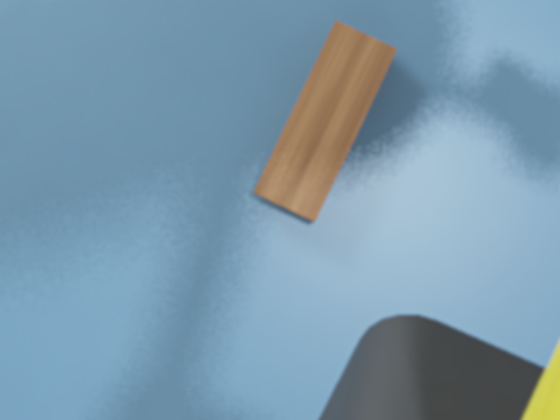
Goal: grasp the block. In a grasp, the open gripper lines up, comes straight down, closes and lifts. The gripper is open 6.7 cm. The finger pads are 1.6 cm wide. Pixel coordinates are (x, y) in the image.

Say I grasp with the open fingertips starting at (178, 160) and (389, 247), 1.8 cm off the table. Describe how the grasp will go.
The fingers miss it, and close on air.
